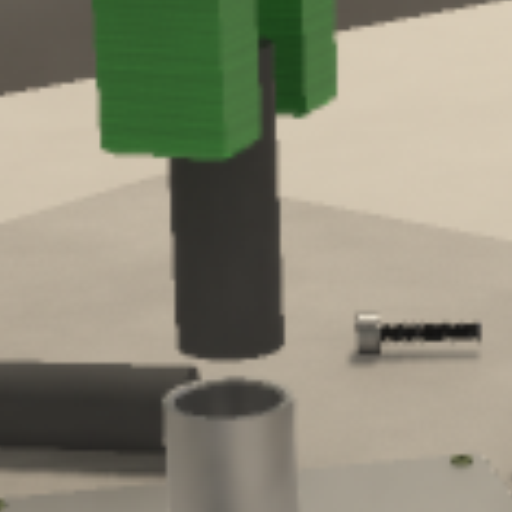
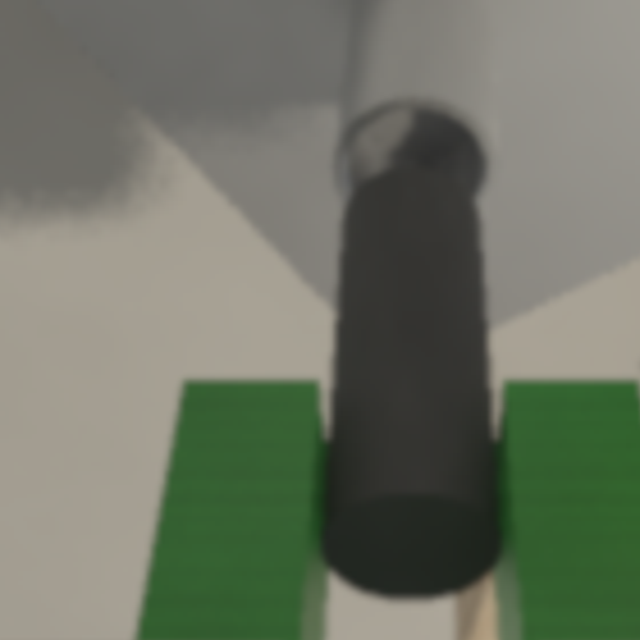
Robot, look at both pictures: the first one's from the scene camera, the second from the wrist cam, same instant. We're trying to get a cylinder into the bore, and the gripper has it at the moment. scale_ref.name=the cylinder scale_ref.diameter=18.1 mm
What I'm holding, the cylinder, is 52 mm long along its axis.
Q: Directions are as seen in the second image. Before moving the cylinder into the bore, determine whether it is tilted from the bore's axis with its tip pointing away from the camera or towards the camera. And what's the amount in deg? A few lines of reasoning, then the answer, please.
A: If it were straight, the cylinder would be seen about 37° from end-on
It's seen about 37° from end-on
Its tail end leans 37 - 37 = 0°
=> 0 degrees

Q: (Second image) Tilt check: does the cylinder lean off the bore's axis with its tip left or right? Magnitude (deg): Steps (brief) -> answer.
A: Tip at [411, 226]
50 mm back along its center line: [411, 532]
If it were straight, that would be at [401, 531]
The difference has a component of 10.2 px right
At about 9.94 px/mm, that's 10.2 / 9.94 = 1.0 mm
Its tail end leans asin(1.0 / 50) = 1° that way, so its tip points left
=> 1 degree left

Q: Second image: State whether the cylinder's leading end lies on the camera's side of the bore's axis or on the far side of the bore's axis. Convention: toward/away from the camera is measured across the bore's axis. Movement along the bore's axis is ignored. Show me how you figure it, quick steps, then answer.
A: The second image: tip at [411, 226], bore at [415, 173]
The first image: tip at [230, 344], bore at [228, 397]
Let g be the gap along the axis, d the offset away from the second image's camera, and s the offset to the right in the second image
s ≈ -0.4 mm
In the second image it looks 6.6 mm out along the axis: 0.56 g + 0.83 d = 6.6
In the first image it looks 9.1 mm out along the axis: 0.94 g - 0.15 d + 0.29 s = 9.1
Solving: g = 10.0 mm, d = 1.2 mm
=> Far side
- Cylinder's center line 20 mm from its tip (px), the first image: [225, 232]
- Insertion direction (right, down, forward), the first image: [0.10, 0.96, 0.28]
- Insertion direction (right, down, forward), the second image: [0.02, -0.77, 0.63]
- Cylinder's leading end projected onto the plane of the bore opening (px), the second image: [412, 181]
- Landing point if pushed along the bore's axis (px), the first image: [233, 399]
